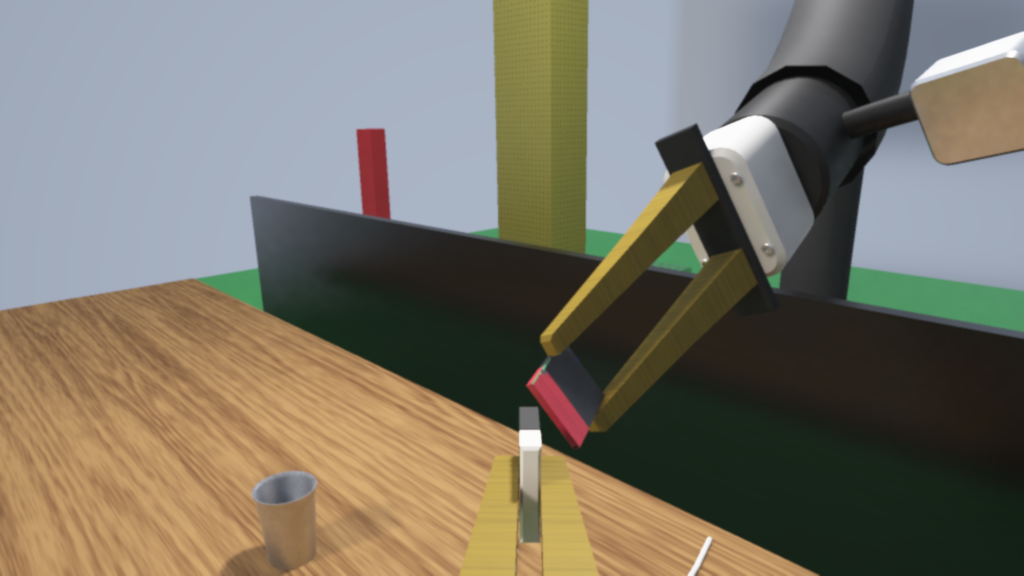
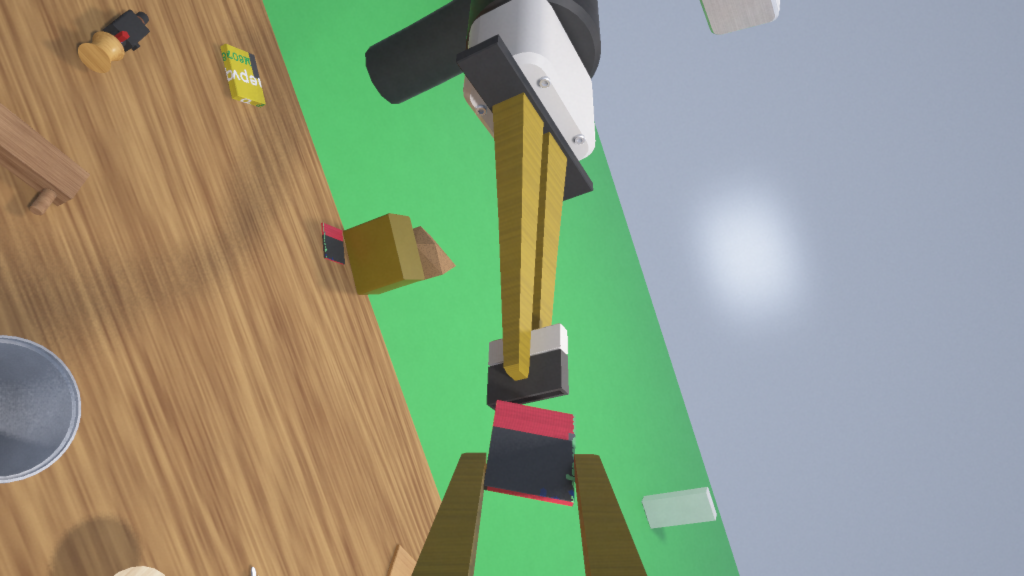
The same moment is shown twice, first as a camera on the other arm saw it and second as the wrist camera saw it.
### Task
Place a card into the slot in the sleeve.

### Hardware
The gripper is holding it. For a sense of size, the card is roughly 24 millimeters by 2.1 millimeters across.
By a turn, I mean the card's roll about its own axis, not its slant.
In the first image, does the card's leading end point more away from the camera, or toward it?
Toward
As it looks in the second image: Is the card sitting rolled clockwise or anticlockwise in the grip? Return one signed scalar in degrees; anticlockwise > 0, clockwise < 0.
-10
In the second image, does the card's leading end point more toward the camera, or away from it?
Away
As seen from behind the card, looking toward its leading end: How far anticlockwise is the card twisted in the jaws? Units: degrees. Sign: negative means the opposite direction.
-10
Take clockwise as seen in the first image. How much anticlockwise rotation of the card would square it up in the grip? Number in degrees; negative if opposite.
-10
